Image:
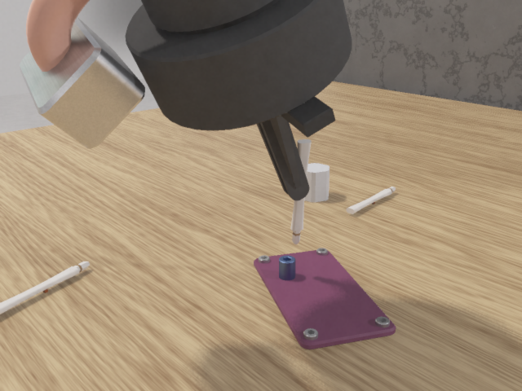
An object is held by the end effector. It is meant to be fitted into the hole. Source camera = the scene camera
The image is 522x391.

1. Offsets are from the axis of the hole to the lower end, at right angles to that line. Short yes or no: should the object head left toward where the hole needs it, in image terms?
Yes

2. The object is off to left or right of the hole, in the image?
Right

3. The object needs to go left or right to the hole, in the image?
Left

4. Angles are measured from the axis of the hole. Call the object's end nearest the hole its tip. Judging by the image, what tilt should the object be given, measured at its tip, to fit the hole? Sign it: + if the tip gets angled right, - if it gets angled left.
3.1°

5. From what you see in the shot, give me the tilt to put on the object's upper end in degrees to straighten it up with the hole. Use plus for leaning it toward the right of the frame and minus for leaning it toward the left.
-3.1°

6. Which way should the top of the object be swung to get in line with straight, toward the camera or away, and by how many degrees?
Away from the camera, 12.7°

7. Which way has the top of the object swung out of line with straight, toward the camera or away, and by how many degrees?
Toward the camera, 12.7°

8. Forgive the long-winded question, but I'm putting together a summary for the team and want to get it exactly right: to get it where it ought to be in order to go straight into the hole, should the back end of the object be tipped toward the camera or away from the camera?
Away

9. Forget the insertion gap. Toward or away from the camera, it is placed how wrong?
Too far away from the camera

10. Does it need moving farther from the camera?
No.
